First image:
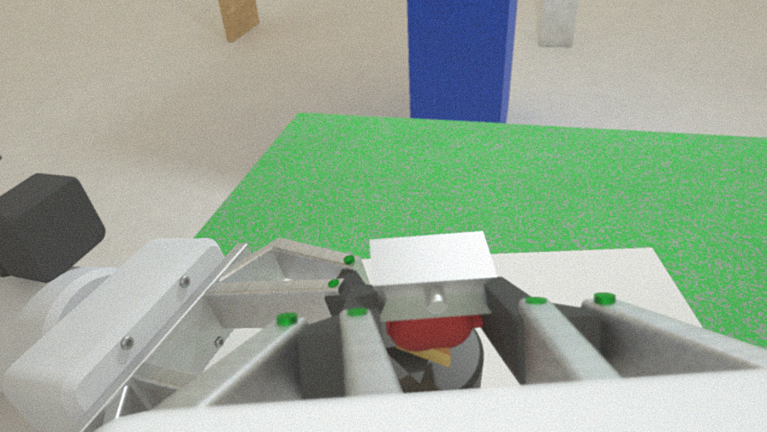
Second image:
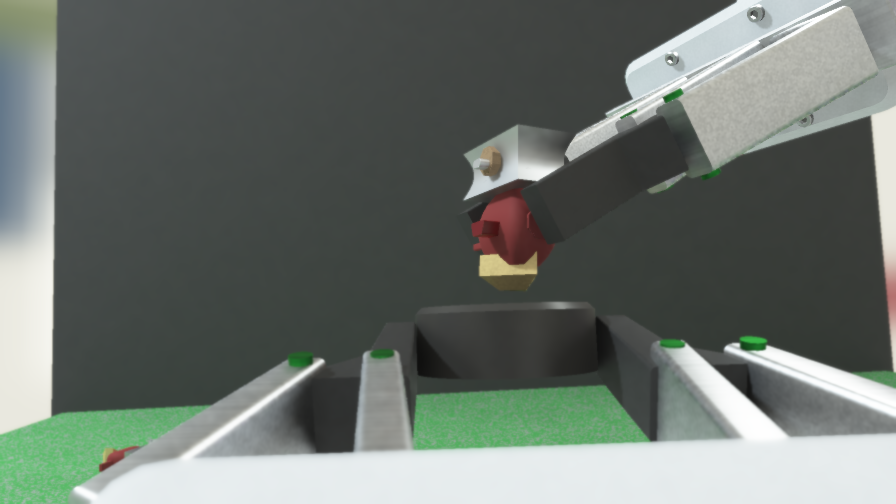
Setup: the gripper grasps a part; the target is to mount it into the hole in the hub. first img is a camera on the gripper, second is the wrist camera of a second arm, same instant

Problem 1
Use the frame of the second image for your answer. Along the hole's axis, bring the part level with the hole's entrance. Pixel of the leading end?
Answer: (517, 305)
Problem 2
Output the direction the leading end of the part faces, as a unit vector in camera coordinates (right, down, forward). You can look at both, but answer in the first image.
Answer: [0.05, 0.78, 0.63]
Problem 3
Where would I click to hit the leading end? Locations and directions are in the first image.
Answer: (428, 352)
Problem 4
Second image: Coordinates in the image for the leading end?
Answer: (517, 290)
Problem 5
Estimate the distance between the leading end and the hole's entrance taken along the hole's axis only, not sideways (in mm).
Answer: 4 mm
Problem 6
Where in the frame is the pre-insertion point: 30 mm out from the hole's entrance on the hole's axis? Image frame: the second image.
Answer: (513, 187)
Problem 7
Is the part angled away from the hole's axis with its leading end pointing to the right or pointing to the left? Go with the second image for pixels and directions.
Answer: left
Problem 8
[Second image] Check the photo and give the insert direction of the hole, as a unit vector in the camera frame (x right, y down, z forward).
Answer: [0.03, 0.99, -0.10]
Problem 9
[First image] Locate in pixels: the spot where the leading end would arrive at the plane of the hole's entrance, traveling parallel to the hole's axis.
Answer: (428, 361)
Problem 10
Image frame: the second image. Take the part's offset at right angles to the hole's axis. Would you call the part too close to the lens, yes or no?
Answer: No
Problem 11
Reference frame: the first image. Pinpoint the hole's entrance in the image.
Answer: (412, 356)
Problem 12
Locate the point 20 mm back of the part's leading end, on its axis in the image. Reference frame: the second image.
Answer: (516, 214)
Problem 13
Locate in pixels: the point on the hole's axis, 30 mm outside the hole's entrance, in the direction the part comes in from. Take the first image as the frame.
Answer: (412, 284)
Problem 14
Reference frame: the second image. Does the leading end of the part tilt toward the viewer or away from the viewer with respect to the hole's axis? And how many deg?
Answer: toward, 0.5 degrees
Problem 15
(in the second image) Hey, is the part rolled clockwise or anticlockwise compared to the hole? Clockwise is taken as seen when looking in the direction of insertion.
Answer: anticlockwise
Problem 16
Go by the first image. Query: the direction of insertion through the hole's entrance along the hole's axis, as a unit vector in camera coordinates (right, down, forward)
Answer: [0.03, 0.80, 0.59]
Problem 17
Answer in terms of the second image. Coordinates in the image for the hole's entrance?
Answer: (519, 305)
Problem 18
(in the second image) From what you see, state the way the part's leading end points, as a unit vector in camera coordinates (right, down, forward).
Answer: [-0.01, 0.99, -0.11]
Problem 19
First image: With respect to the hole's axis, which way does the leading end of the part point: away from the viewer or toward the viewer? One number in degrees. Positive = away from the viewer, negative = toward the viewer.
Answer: +2.5
